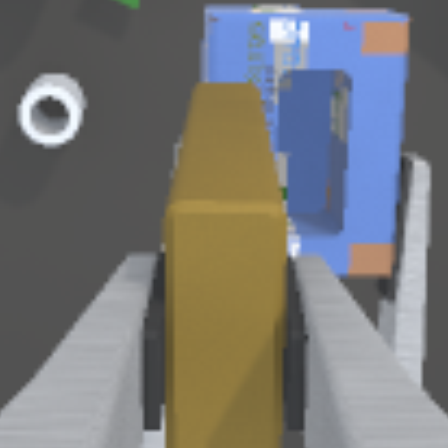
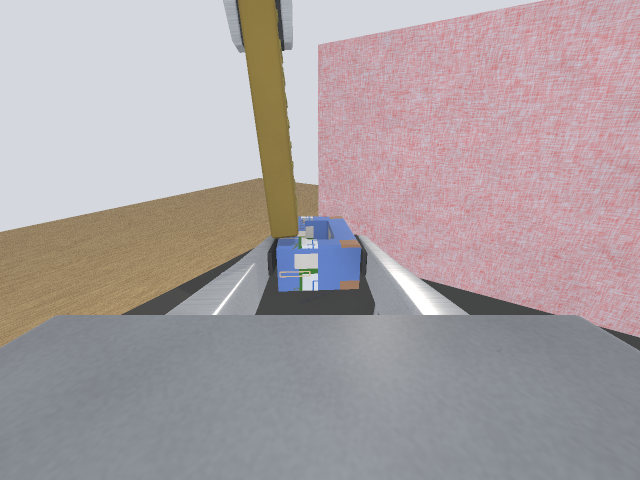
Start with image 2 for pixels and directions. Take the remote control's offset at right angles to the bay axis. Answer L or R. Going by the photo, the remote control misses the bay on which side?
L

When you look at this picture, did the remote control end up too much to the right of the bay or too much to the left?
left

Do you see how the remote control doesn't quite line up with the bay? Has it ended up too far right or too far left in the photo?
It's ended up too far left.

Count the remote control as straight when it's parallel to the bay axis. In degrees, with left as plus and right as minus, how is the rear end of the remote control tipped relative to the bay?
+4.4°

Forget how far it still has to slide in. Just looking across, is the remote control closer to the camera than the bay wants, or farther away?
closer

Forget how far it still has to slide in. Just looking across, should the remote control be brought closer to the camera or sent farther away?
farther away

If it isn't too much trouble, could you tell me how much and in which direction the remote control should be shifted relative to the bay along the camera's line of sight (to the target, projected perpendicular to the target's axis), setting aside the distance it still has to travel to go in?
2.6 mm away from the camera
